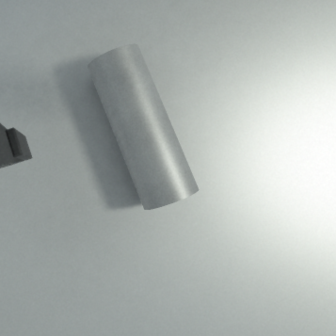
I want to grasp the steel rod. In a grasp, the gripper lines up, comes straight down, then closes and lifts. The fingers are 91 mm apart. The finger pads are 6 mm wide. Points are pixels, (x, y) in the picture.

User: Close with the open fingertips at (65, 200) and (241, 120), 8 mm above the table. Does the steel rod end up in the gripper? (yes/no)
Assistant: yes
